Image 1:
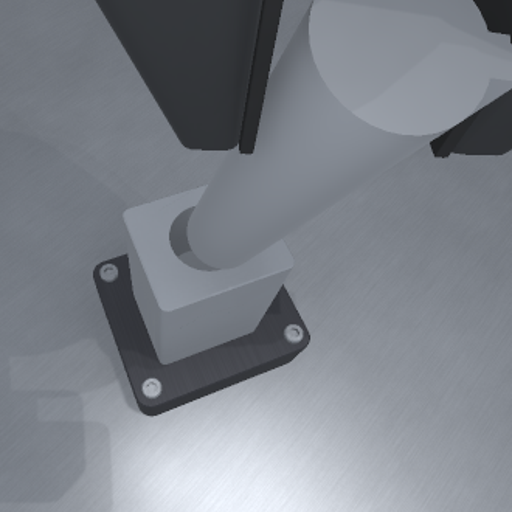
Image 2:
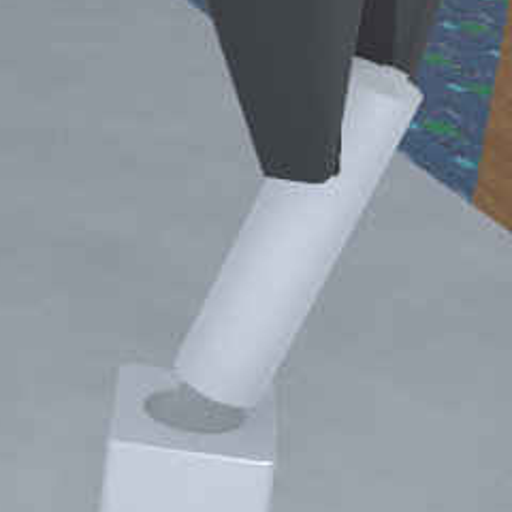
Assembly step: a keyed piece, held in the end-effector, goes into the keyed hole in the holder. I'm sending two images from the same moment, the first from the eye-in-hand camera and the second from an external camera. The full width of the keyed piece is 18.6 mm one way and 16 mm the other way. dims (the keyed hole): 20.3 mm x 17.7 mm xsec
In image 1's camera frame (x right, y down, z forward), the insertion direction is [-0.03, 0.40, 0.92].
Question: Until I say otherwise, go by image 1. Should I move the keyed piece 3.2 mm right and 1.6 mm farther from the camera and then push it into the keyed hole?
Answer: No. That move goes the wrong way. Tilt the keyed piece's top 9.3° left and 14.9° farther from the camera, pivoting on its bottom. Roll it 23.4° counterclockwise, as seen from its top. Shift the keyed piece 3.2 mm left and 1.6 mm farther from the camera. Then slide it straight in.
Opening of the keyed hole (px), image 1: [207, 236]
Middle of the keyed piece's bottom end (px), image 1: [223, 232]
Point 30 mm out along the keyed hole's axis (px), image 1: [225, 144]
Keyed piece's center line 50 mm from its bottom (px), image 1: [337, 111]
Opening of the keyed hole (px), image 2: [194, 410]
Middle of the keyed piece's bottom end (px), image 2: [217, 380]
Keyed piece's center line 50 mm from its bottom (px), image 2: [345, 134]
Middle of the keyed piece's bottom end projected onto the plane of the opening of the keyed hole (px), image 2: [213, 408]
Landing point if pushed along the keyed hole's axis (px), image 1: [220, 245]
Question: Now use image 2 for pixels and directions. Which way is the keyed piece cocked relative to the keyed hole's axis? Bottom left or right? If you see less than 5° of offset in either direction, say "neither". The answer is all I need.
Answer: Left
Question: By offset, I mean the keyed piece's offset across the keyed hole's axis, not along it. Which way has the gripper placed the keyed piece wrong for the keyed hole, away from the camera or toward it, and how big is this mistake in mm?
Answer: Away from the camera, 1.9 mm.
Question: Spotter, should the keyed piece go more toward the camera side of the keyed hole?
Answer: Yes
